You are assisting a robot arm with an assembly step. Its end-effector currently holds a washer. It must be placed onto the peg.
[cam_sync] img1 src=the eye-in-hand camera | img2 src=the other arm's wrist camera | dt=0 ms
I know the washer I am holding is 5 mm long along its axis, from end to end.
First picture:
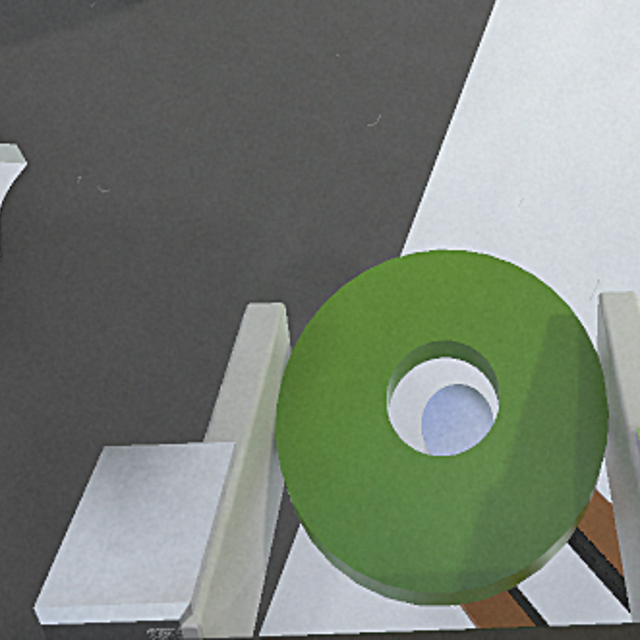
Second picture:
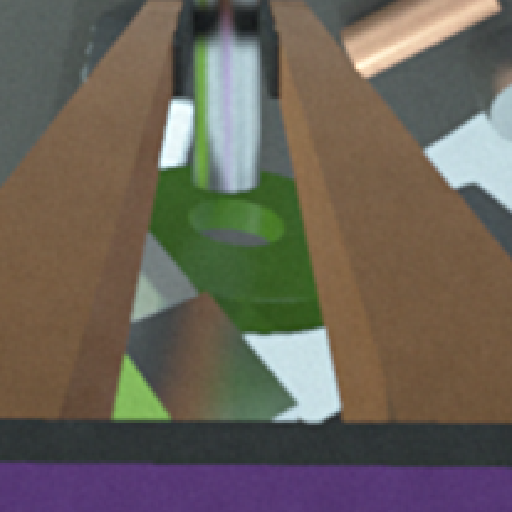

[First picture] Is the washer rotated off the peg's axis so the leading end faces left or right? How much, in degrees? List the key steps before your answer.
Leading end at (443,412)
10 mm back along its center line: (442,379)
If it were straight, that would be at (441,390)
The difference has a component of 0.7 px right
At about 7.16 px/mm, that's 0.7 / 7.16 = 0.1 mm
Its tail end leans asin(0.1 / 10) = 1° that way, so its leading end points left
So: Left, 1°
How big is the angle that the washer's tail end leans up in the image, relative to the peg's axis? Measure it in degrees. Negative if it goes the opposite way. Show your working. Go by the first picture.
Leading end at (443,412)
10 mm back along its center line: (442,379)
If it were straight, that would be at (441,390)
The difference has a component of 11.7 px up in the image
At about 7.69 px/mm, that's 11.7 / 7.69 = 1.5 mm
Its tail end leans asin(1.5 / 10) = 9° that way, so its leading end points down in the image
So: 9
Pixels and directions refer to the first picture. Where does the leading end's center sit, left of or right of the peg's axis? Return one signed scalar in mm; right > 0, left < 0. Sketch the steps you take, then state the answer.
Leading end at (443,412), peg at (457,423)
Gap along the axis ≈ 7.0 mm
Pushed straight on, it lands at (445,426)
Its miss has a component of 12.2 px left
Scale that way ≈ 6.52 px/mm
Offset = 12.2 / 6.52 = 1.9 mm
So: -1.9
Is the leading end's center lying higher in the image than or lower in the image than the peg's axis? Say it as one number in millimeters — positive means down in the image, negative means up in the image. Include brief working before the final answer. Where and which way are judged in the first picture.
Leading end at (443,412), peg at (457,423)
Gap along the axis ≈ 7.0 mm
Pushed straight on, it lands at (445,426)
Its miss has a component of 3.3 px down in the image
Scale that way ≈ 7.2 px/mm
Offset = 3.3 / 7.2 = 0.5 mm
So: 0.5
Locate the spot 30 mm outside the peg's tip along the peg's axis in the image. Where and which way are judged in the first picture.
(453,353)
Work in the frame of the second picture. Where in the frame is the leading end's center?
(236,221)
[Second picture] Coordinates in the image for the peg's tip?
(226,180)
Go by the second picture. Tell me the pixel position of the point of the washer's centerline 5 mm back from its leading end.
(233,250)
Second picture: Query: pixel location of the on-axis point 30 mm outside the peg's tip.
(227,365)
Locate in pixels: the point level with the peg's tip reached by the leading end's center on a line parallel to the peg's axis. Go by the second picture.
(236,178)
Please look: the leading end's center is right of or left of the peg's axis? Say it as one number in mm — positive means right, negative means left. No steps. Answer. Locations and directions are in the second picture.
1.7
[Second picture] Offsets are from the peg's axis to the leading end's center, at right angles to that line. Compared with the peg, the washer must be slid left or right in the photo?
Left
